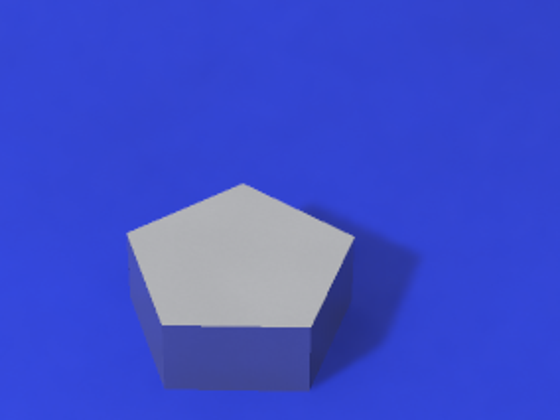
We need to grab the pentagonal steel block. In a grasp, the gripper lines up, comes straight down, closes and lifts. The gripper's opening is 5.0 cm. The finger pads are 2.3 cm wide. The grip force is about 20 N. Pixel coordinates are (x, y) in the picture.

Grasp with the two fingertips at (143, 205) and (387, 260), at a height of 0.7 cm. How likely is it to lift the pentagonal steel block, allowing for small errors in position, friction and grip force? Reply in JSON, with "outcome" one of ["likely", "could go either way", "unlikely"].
{"outcome": "likely"}
